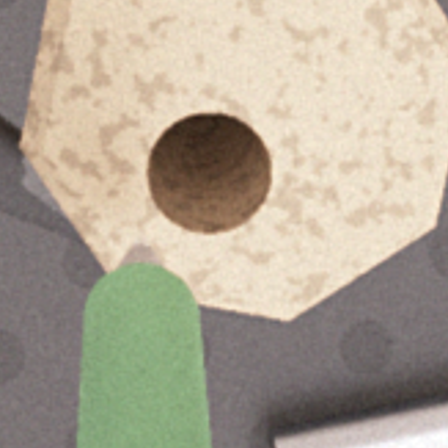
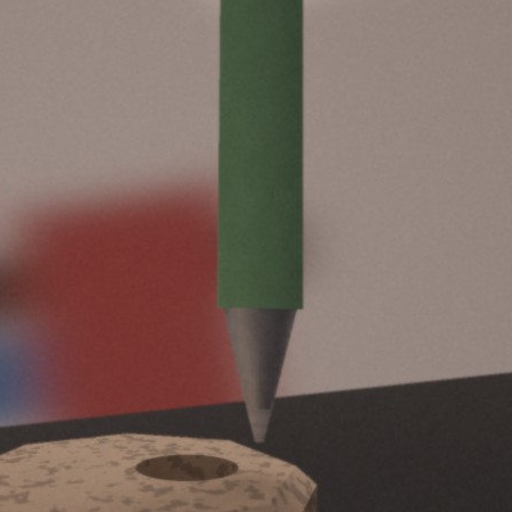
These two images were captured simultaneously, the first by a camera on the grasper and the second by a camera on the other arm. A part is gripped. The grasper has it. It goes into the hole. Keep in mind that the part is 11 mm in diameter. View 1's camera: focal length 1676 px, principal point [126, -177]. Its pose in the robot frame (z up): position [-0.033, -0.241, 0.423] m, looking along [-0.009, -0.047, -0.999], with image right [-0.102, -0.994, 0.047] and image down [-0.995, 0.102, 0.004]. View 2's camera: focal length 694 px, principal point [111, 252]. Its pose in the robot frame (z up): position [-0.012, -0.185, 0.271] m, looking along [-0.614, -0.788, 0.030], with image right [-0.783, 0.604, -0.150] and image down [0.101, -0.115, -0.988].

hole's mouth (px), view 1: [209, 173]
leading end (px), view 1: [140, 241]
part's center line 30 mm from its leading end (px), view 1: [142, 385]
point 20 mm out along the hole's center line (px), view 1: [219, 241]
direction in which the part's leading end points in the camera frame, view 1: [0.00, -0.18, 0.98]
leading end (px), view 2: [259, 441]
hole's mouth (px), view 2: [186, 466]
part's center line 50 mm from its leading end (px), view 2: [260, 62]
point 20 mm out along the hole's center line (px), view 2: [181, 315]
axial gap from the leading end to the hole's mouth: 4 mm
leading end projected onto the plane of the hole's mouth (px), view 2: [260, 471]
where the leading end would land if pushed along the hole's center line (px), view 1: [139, 228]
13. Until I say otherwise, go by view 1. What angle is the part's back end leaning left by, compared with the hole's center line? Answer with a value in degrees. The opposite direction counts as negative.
0
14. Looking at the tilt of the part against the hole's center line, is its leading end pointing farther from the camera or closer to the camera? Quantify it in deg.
closer, 3°
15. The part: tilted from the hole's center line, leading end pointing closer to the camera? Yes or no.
yes
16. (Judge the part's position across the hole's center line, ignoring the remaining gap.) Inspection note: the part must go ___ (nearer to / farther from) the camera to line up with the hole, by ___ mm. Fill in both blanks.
Nearer to, 5 mm
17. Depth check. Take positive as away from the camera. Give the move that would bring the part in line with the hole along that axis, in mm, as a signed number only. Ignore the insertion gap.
-5
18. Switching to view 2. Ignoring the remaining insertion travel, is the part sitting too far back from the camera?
No.
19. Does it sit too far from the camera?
No.
